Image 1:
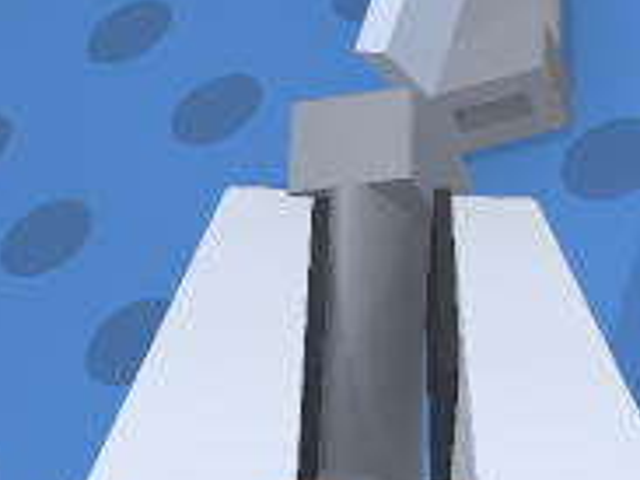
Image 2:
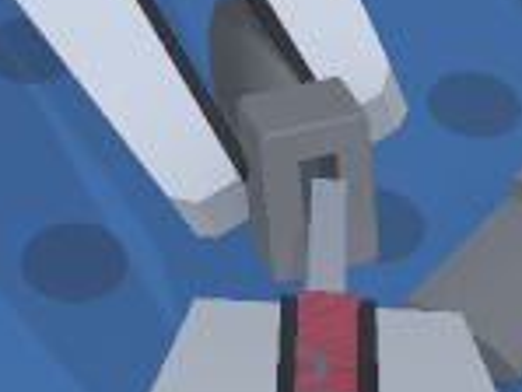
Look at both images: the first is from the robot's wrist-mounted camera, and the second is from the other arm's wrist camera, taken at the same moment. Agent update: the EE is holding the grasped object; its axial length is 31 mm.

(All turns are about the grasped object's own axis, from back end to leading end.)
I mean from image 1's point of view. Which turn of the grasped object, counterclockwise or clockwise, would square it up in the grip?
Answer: clockwise
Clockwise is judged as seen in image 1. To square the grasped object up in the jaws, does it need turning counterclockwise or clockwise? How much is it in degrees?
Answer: clockwise, 21 deg
